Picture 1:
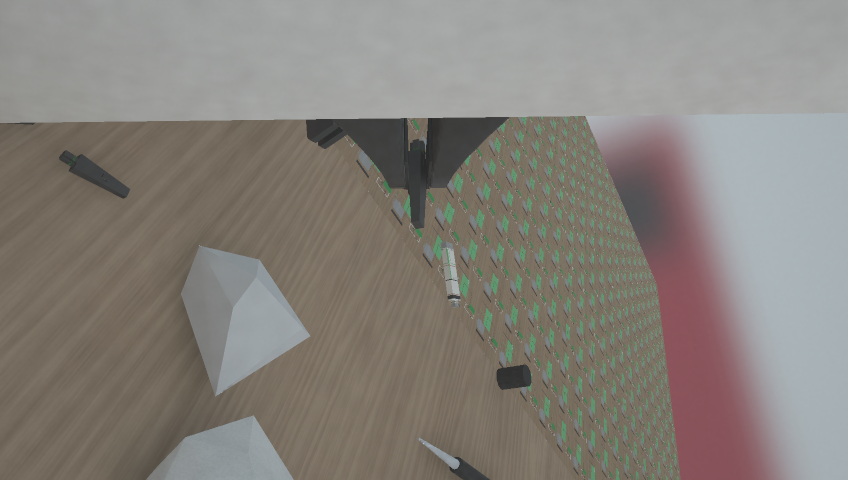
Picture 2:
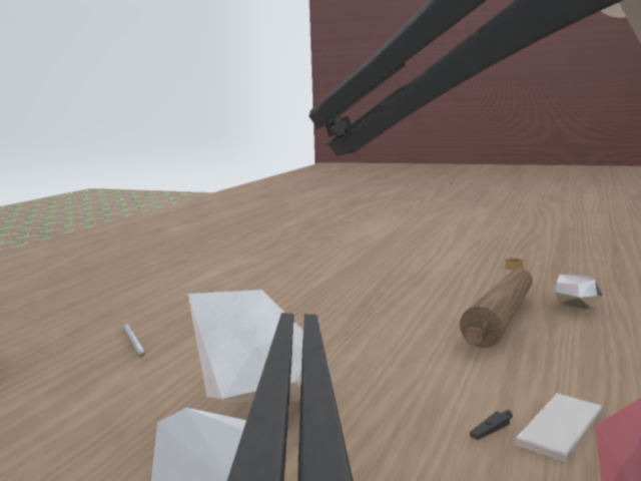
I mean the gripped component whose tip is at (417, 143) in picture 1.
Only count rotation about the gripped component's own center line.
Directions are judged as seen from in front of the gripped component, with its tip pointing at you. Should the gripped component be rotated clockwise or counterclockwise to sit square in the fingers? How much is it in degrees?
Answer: 17 deg counterclockwise

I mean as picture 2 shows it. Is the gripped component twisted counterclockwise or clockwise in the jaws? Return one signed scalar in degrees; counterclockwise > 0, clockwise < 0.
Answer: -17

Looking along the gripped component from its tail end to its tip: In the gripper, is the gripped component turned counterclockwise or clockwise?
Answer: counterclockwise
